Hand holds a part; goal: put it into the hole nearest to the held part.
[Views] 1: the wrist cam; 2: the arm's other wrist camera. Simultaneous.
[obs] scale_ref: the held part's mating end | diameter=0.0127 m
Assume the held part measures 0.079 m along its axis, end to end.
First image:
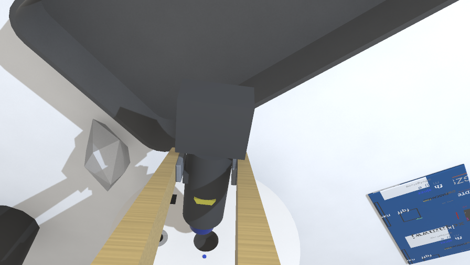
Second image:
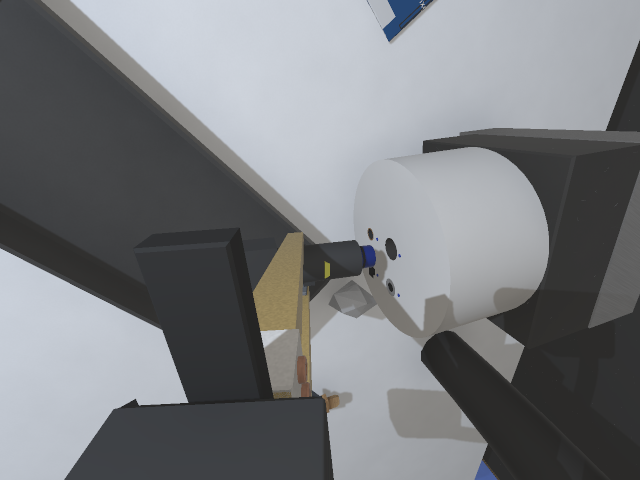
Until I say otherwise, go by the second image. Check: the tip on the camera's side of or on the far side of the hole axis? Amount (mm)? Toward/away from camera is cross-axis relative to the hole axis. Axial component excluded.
Far side, 2.6 mm
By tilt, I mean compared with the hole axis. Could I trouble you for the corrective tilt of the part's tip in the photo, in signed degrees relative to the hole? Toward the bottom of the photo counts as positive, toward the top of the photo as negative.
-5.8°
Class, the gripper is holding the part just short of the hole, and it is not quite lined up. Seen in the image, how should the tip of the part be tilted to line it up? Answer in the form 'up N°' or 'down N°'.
up 5.8°
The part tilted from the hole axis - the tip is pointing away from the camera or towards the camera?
Towards
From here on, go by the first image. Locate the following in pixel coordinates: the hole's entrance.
(206, 240)
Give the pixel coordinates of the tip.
(201, 224)
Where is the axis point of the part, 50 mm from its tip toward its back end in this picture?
(210, 150)
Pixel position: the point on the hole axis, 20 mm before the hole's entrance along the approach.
(206, 218)
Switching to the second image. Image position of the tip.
(371, 255)
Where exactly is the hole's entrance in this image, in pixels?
(390, 249)
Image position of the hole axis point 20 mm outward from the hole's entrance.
(358, 256)
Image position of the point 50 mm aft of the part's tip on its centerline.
(284, 266)
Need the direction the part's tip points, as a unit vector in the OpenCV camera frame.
[0.97, -0.10, 0.21]
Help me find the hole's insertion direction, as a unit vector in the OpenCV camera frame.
[0.95, -0.19, 0.25]
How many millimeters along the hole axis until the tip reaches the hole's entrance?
11.5 mm
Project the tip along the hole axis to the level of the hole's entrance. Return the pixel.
(389, 251)
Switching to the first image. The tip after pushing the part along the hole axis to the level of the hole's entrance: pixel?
(201, 237)
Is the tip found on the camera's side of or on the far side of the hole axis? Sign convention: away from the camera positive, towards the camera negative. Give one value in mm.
1.8
